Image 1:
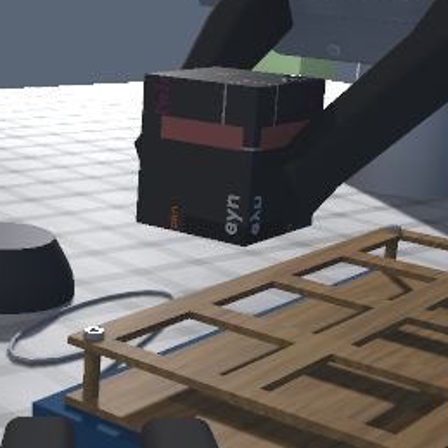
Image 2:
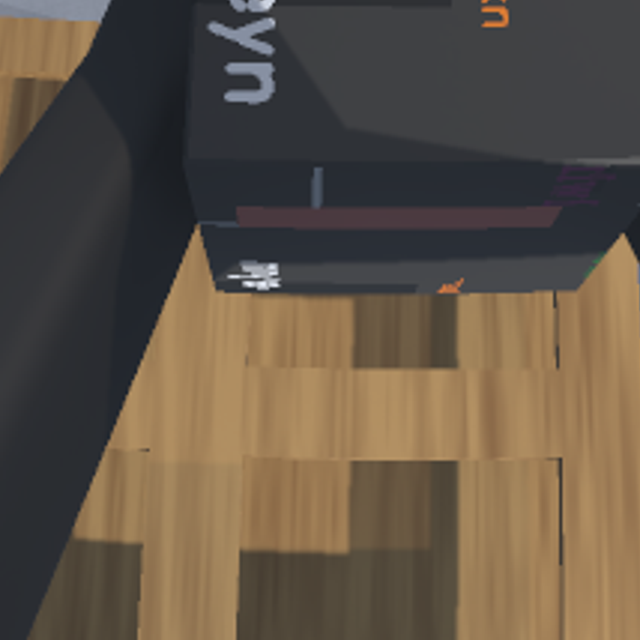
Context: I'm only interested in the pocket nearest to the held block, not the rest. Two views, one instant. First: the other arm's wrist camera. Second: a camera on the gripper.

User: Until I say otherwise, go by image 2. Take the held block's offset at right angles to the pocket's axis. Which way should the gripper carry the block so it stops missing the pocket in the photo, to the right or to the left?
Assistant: It should carry it to the right.
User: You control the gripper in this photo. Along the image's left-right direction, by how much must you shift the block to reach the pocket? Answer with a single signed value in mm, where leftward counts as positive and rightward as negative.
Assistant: -3 mm
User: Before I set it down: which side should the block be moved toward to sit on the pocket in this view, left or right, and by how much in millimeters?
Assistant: Right, 3 millimeters
